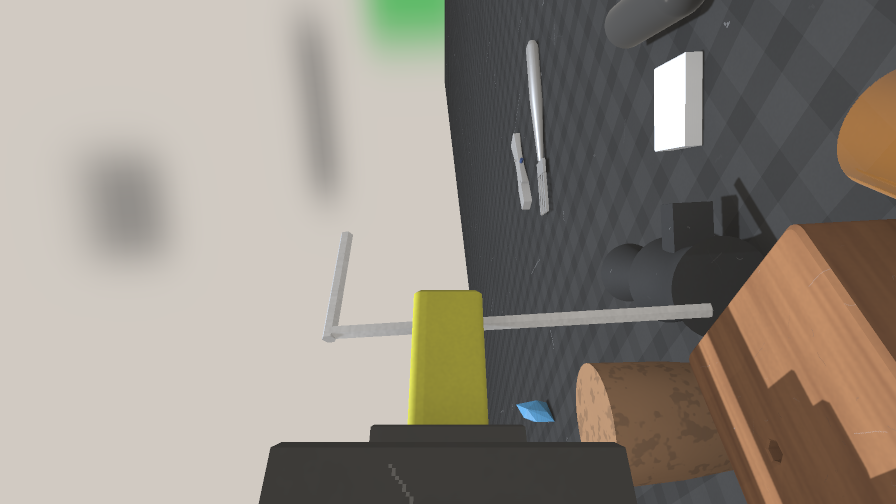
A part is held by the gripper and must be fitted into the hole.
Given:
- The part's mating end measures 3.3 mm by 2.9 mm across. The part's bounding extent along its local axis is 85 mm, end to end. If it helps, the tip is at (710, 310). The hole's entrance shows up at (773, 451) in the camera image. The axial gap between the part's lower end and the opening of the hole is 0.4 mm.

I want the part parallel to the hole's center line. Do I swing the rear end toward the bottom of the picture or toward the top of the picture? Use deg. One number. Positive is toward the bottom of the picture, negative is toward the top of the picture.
+1.4
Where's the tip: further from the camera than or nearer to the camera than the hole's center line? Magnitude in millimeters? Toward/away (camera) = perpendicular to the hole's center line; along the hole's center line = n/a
Further, 9.9 mm
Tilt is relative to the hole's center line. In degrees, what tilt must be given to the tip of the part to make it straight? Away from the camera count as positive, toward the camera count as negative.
+9.3°
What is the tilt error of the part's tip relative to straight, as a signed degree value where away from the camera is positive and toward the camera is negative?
-9.3°
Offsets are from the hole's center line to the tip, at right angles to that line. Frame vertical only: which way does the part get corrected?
Toward the bottom
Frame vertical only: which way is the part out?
Toward the top
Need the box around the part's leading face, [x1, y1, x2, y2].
[707, 303, 713, 317]
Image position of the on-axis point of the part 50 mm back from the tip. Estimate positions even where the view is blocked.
(474, 324)
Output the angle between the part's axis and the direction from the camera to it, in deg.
70.0°
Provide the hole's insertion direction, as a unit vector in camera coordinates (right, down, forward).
[1.00, -0.06, 0.05]
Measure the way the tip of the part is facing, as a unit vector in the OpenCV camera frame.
[0.99, -0.08, -0.12]
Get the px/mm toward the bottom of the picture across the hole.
6.2
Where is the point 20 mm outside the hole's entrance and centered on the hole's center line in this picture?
(663, 460)
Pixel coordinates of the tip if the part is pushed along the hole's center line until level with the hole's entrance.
(712, 310)
